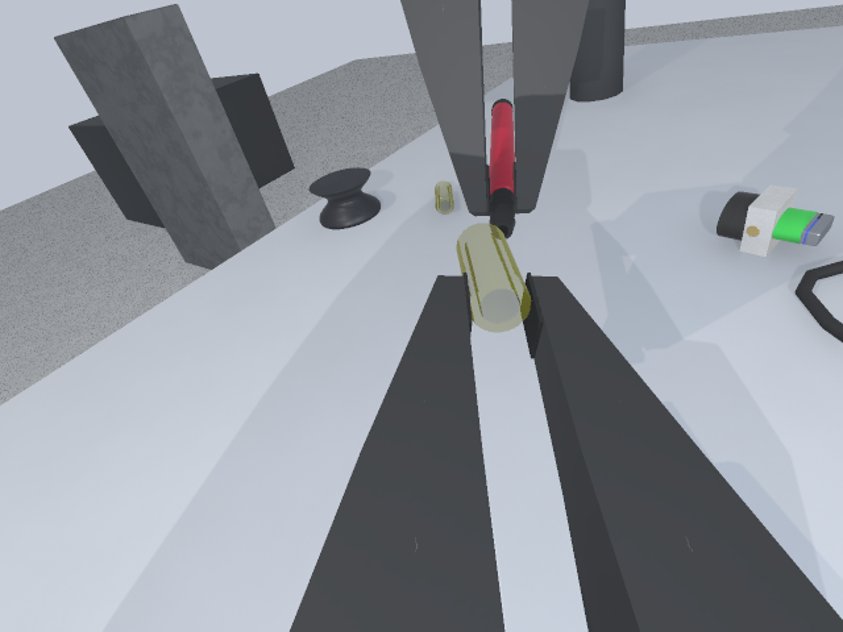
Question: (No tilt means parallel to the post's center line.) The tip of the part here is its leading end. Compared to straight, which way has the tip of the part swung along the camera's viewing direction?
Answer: Away from the camera
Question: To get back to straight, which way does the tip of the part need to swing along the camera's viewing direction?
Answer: Toward the camera
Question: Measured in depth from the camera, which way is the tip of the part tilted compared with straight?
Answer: Away from the camera
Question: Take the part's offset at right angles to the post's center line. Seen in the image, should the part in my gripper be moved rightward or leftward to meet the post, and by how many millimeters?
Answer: Rightward, 6.2 mm
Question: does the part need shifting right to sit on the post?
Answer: yes
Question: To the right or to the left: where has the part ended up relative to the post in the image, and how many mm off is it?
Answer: To the left, 6.2 mm
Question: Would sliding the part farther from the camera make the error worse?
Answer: No
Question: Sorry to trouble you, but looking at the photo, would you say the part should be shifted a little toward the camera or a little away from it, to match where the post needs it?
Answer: away
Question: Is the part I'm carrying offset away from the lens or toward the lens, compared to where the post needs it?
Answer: It's offset toward the lens.
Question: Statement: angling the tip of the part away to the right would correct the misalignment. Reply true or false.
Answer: true
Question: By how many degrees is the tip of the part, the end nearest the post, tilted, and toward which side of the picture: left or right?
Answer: 9° to the left
